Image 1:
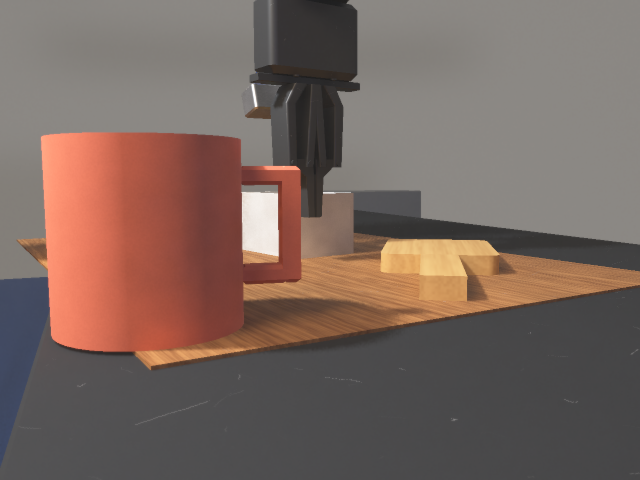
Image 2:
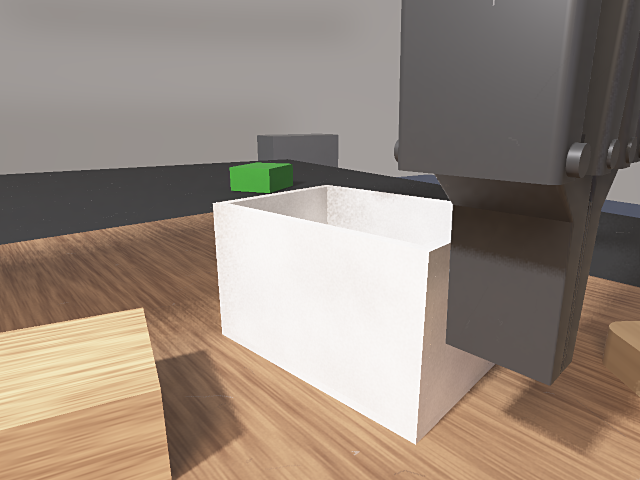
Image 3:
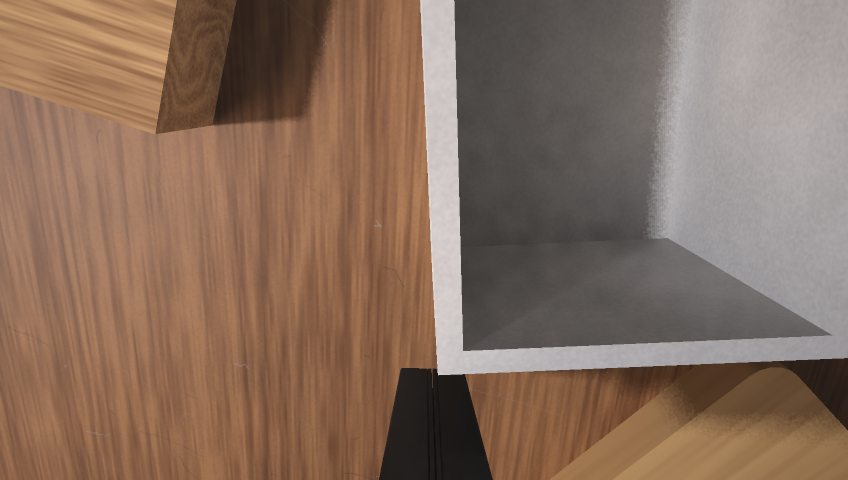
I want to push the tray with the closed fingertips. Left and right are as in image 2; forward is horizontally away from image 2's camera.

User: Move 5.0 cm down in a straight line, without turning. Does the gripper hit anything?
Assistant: Yes
